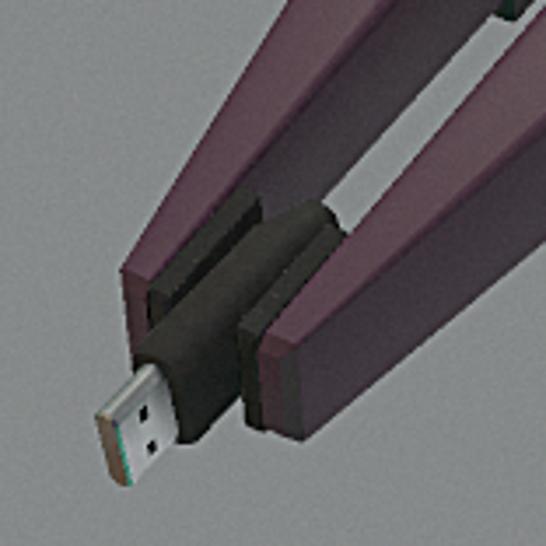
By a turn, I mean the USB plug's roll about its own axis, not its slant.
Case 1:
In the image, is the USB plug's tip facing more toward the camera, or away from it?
toward
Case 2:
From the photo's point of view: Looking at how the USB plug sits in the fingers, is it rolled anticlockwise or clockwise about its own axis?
anticlockwise
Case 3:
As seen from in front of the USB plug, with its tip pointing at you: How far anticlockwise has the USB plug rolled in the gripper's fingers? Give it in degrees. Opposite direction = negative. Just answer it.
9
